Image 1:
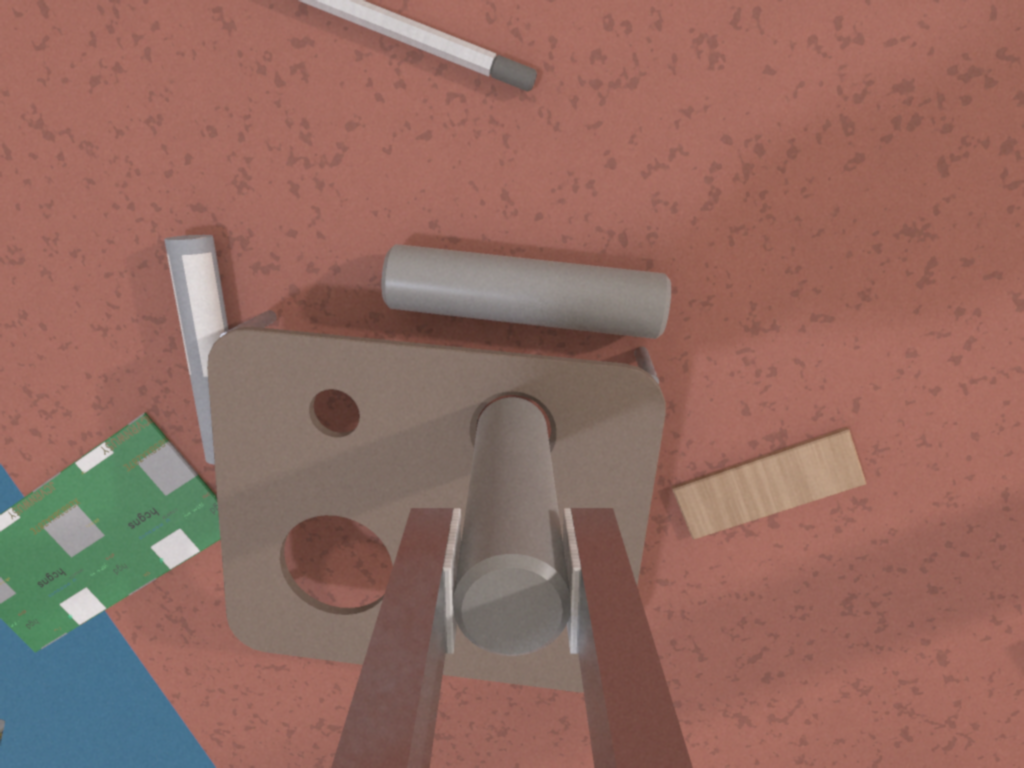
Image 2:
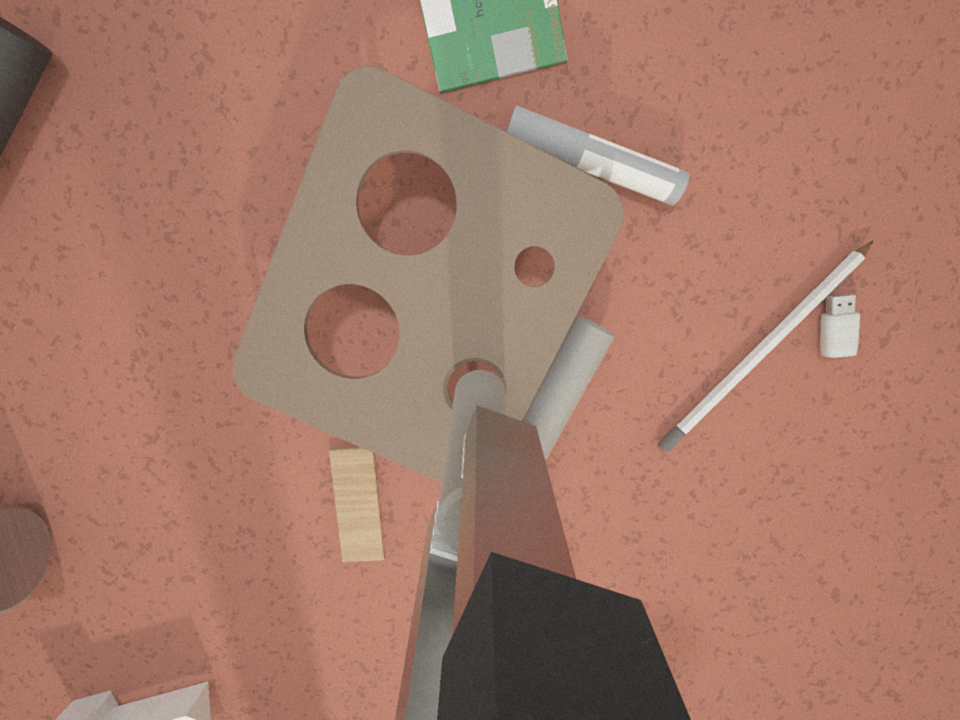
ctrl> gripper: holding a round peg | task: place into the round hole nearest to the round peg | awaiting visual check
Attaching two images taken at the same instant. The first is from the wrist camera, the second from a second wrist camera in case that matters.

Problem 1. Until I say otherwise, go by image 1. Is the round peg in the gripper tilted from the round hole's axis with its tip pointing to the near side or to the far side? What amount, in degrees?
far side, 3°
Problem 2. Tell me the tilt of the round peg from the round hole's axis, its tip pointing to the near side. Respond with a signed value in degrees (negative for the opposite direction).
-3
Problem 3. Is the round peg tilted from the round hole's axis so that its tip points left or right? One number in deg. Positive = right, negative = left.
-4
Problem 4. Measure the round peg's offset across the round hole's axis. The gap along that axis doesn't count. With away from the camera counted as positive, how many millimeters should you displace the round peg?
2 mm
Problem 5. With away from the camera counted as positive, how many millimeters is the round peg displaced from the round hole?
-2 mm
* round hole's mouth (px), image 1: (512, 432)
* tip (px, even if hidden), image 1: (511, 428)
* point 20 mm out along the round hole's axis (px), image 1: (507, 458)
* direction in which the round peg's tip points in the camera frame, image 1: [0.00, -0.29, 0.96]
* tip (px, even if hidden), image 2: (480, 392)
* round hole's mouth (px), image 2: (474, 388)
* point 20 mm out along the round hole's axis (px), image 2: (474, 401)
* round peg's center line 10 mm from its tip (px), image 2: (480, 400)
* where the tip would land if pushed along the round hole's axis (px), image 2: (480, 390)
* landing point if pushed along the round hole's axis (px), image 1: (512, 425)
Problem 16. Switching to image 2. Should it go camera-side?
Yes.
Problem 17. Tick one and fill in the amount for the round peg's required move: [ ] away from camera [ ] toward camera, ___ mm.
Toward camera, 1 mm
